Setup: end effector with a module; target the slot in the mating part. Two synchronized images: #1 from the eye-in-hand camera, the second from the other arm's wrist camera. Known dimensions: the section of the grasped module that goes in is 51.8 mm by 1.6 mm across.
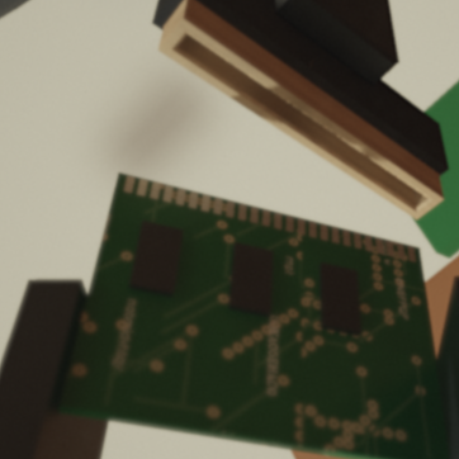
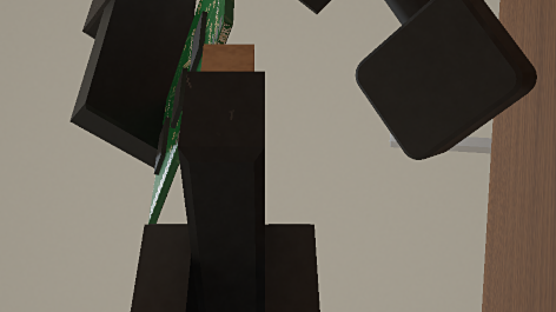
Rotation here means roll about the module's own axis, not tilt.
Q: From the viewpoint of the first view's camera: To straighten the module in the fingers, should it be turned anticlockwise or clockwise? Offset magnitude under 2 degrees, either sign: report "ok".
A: Anticlockwise

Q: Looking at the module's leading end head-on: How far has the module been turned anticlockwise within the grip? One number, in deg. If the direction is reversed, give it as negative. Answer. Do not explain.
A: 20.0

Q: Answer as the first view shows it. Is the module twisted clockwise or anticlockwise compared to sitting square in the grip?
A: Clockwise

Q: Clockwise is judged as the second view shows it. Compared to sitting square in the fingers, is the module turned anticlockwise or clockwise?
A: Anticlockwise
